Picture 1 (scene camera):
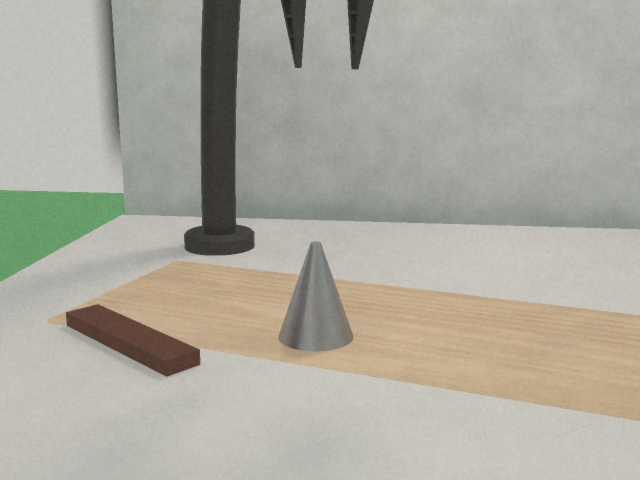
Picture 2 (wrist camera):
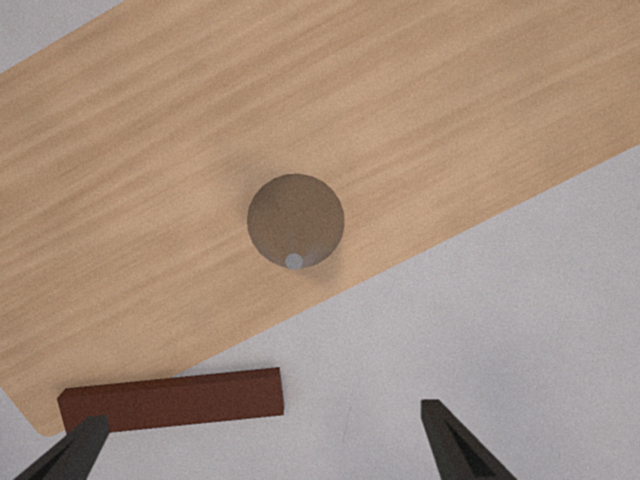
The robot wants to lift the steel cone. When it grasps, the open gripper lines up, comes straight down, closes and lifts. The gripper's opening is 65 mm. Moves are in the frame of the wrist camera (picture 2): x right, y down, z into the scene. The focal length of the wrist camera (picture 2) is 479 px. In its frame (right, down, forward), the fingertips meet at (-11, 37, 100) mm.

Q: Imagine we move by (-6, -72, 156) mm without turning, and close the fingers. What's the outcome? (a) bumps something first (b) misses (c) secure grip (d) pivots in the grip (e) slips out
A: b

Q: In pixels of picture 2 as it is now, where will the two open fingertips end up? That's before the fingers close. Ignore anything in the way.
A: (225, 176) and (347, 172)
